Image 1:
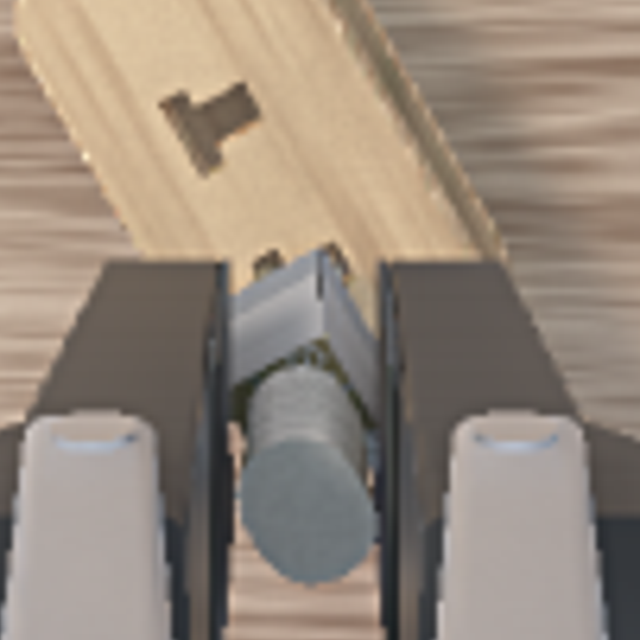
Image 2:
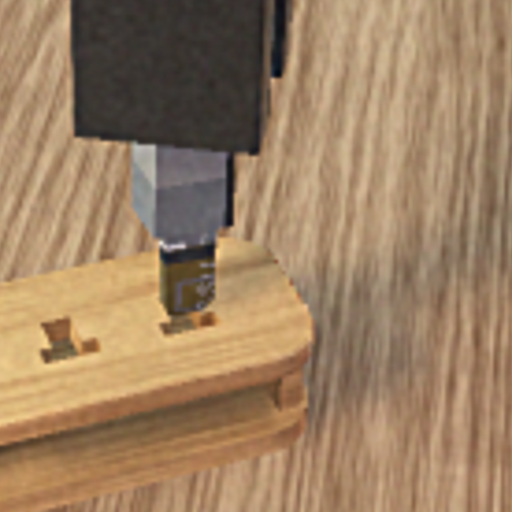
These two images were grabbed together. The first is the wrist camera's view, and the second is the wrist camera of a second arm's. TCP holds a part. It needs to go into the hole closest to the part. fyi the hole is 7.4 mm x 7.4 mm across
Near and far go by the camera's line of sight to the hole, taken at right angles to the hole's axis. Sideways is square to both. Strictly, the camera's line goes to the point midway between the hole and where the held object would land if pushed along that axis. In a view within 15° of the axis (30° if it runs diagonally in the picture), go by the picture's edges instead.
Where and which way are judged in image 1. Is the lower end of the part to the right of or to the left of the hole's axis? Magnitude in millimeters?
0 mm

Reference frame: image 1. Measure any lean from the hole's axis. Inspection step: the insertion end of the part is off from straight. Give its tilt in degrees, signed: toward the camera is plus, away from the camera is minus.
-4°

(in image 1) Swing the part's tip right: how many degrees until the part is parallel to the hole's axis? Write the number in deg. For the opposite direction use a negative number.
7

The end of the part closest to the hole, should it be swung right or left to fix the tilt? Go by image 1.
It should be swung right.
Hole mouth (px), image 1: (309, 280)
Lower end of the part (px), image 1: (306, 279)
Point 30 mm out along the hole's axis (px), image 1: (253, 406)
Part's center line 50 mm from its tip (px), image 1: (306, 506)
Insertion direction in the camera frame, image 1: [0.13, -0.17, 0.98]
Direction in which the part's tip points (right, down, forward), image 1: [0.00, -0.15, 0.99]
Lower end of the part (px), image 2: (179, 305)
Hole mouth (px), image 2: (182, 311)
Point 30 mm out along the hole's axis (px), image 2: (187, 111)
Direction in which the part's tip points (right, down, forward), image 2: [-0.03, 0.81, 0.58]
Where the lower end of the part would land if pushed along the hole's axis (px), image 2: (179, 312)
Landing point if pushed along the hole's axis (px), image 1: (307, 275)
